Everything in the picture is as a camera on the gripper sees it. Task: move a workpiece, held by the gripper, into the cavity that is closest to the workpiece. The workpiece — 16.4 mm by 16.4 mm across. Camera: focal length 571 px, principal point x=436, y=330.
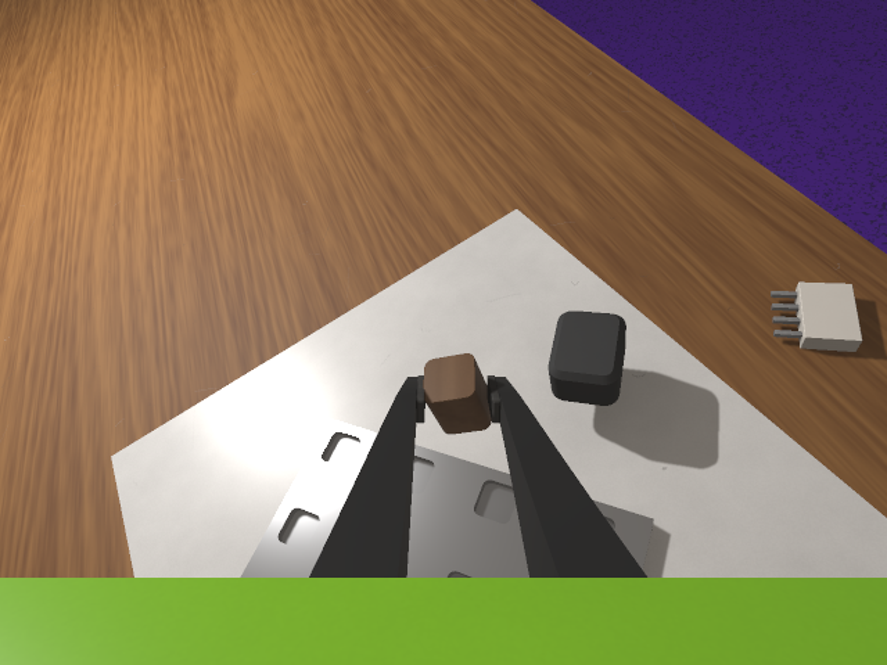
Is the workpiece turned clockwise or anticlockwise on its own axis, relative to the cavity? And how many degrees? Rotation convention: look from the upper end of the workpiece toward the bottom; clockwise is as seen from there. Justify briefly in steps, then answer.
Across its bottom, its midline runs from x=443, y=414 to x=490, y=407
Matched to the cavity, that would run from x=444, y=405 to x=489, y=416
So it's rolled about 23° anticlockwise
Answer: anticlockwise, 23°
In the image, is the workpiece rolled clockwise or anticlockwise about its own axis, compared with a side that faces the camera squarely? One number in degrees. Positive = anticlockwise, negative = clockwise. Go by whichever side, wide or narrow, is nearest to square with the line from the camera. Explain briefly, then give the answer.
Across its bottom, its midline runs from x=443, y=414 to x=490, y=407
Square to the camera, that would run from x=444, y=422 to x=488, y=399
So it's rolled about 23° clockwise
Answer: -23
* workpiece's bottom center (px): x=466, y=410
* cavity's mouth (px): x=496, y=501
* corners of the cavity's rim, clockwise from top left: x=485, y=478, x=520, y=489, x=508, y=525, x=471, y=513
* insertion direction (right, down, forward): [0.24, 0.58, 0.78]
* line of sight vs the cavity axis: 21°
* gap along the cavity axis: 82.8 mm
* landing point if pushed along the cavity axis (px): x=503, y=499
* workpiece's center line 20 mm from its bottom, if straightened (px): x=453, y=379
